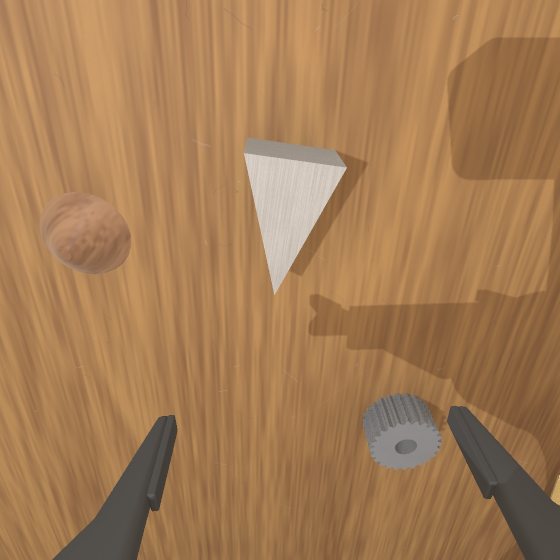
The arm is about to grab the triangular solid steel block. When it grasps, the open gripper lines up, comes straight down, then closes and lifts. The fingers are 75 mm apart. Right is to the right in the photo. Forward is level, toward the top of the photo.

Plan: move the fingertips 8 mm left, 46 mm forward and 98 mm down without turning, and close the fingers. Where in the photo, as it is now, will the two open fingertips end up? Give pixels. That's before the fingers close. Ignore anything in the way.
[188, 166] and [364, 162]

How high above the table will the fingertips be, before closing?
13 mm

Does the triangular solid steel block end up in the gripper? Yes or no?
Yes
